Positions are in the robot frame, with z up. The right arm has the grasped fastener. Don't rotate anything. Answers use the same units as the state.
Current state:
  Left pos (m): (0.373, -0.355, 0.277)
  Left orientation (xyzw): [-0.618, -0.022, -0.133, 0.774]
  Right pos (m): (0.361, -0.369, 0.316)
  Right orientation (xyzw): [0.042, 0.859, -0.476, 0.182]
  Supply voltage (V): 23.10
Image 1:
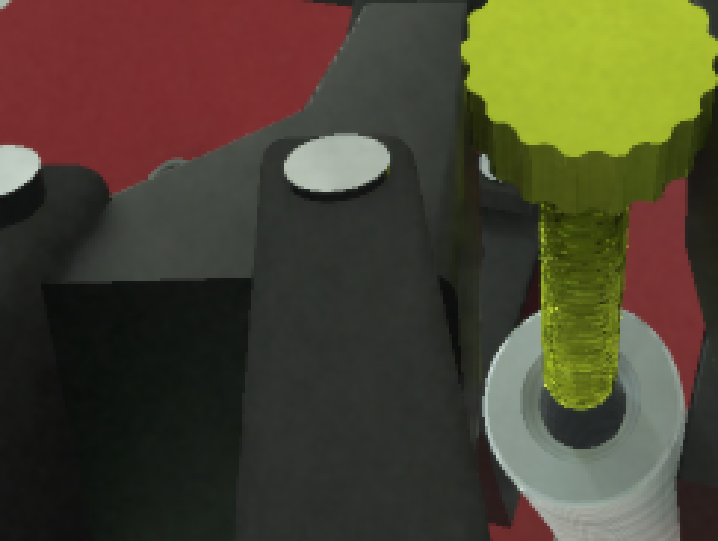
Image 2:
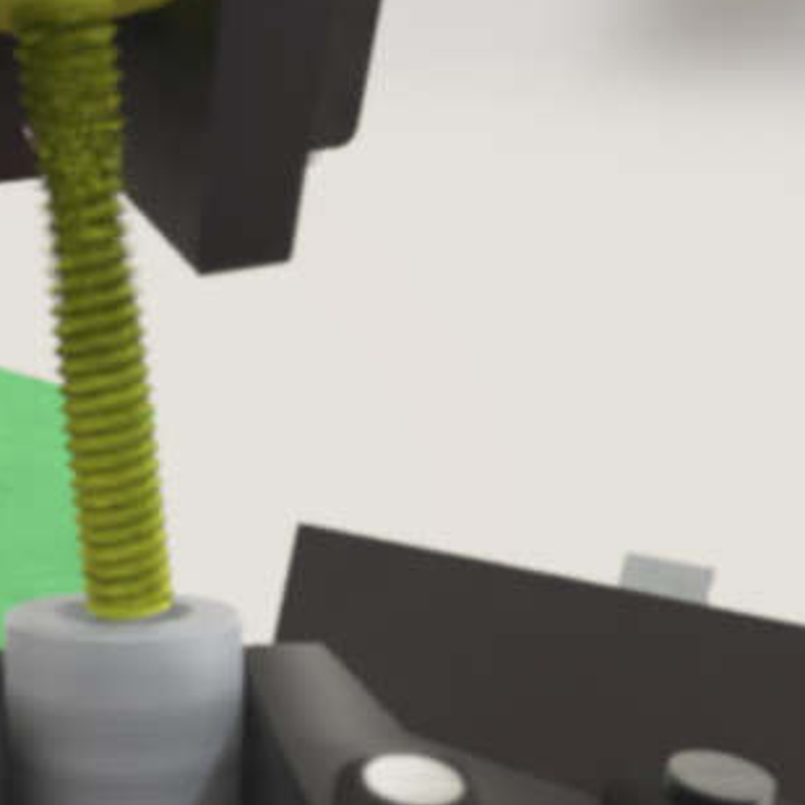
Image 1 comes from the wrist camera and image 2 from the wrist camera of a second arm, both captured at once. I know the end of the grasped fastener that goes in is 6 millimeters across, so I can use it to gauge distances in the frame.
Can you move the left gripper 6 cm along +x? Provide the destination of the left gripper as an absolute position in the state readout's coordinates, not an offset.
(0.433, -0.355, 0.277)
